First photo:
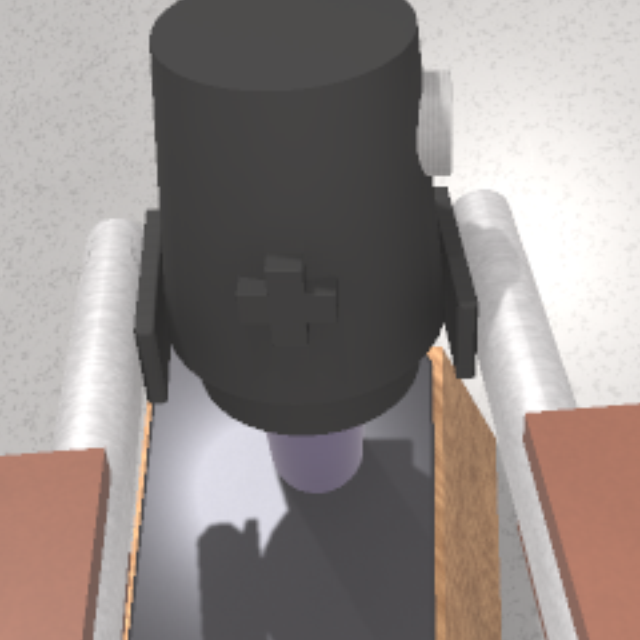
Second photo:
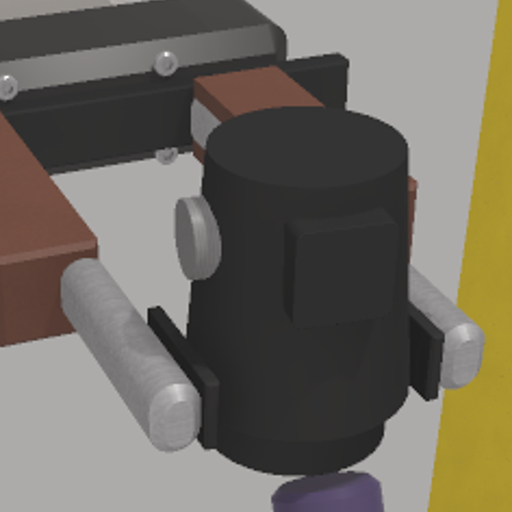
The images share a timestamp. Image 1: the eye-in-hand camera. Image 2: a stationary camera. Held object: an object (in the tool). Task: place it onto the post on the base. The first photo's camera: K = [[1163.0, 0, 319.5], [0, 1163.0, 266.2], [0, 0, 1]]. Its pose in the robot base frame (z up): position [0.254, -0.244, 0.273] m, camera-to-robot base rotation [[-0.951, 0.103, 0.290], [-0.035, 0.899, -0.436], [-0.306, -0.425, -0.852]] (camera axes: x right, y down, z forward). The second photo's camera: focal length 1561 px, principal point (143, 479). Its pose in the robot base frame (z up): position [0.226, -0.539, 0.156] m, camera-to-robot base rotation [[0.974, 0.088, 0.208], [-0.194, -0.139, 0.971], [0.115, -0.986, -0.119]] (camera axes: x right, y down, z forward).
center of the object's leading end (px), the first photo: (309, 357)
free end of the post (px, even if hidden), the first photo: (303, 327)
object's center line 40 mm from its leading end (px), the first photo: (288, 90)
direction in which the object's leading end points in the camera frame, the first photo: [0.05, 0.79, 0.61]
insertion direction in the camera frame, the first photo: [0.03, 0.44, 0.90]
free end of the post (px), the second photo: (324, 481)
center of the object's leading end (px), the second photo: (292, 425)
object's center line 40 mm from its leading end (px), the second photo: (304, 195)
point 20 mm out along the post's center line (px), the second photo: (306, 355)
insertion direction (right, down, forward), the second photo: [0.16, 0.97, 0.17]
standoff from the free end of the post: 8.5 mm
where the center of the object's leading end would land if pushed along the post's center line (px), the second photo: (300, 476)
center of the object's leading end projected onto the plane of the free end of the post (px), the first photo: (312, 380)
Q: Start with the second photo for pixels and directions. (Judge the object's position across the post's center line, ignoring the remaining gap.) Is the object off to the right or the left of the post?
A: It's off to the left.
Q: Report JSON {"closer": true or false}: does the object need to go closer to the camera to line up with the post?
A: {"closer": true}
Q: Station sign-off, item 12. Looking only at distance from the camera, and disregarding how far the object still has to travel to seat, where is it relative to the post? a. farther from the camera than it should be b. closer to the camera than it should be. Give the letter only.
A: a
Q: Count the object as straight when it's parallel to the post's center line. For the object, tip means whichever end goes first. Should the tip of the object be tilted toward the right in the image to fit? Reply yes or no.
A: yes
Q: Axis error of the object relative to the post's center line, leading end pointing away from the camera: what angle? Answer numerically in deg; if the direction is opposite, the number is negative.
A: 25
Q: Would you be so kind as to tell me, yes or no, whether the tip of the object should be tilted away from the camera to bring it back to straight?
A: No
